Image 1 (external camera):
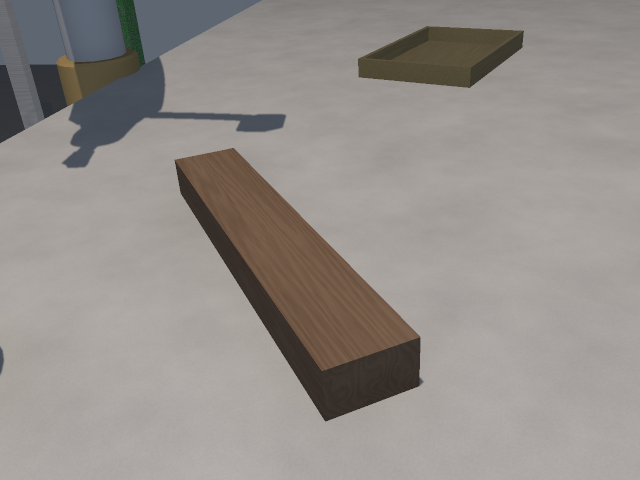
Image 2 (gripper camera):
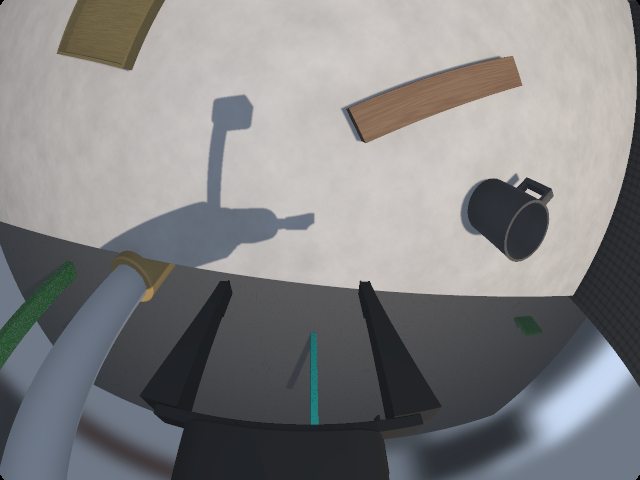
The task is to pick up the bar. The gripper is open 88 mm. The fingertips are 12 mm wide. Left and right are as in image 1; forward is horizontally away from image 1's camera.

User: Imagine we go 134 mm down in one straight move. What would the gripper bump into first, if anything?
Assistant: Nothing
